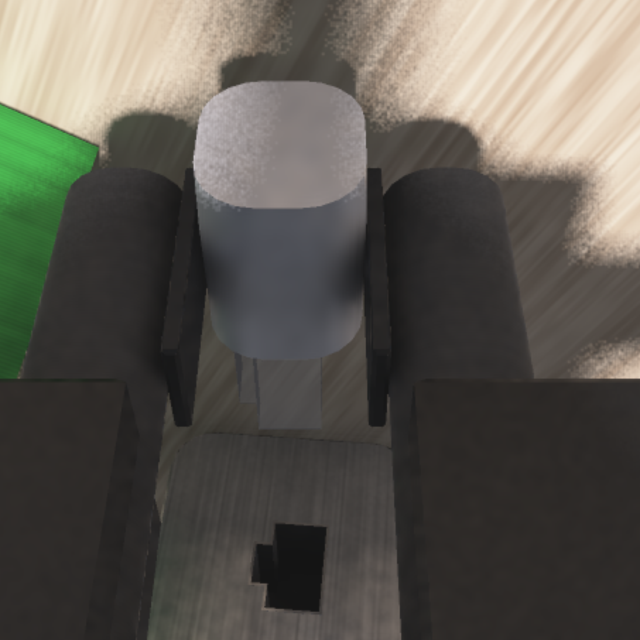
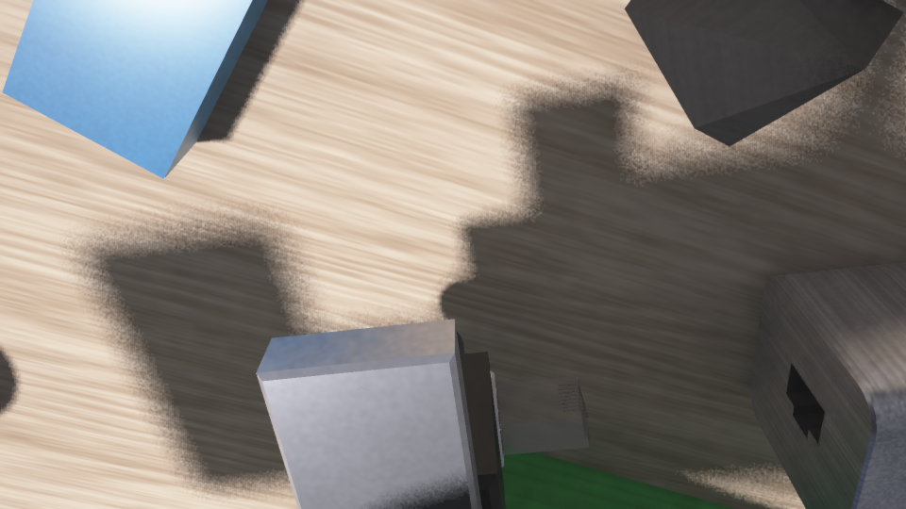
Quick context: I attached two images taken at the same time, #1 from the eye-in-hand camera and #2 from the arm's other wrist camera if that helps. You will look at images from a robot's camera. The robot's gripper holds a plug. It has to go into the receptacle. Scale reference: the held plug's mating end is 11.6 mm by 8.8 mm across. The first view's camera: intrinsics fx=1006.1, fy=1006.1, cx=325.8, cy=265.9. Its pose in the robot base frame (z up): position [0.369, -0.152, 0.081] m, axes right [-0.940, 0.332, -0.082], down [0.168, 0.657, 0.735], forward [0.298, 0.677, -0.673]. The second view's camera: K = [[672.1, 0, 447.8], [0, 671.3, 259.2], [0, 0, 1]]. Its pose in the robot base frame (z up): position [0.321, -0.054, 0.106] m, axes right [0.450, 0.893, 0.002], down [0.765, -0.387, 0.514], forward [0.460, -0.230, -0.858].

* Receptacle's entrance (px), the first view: [296, 566]
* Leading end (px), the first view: [291, 385]
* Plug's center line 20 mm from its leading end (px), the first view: [286, 261]
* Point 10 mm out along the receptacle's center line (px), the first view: [294, 530]
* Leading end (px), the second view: [583, 410]
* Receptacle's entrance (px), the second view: [804, 402]
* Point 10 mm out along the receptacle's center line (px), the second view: [744, 407]
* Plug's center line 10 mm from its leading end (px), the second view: [527, 415]
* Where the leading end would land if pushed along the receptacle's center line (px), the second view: [796, 390]
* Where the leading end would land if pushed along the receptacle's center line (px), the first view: [298, 545]
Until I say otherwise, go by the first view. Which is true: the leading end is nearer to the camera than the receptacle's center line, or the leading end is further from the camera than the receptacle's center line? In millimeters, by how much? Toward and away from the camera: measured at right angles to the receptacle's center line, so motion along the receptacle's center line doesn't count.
Further, 3.0 mm
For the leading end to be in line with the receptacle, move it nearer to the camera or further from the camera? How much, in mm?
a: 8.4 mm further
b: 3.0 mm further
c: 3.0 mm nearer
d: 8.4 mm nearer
c
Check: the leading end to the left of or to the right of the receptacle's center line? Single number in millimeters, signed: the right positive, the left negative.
0.4
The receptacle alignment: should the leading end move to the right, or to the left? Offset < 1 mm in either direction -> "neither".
neither
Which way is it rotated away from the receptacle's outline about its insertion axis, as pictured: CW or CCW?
CCW
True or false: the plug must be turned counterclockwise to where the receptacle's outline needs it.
False
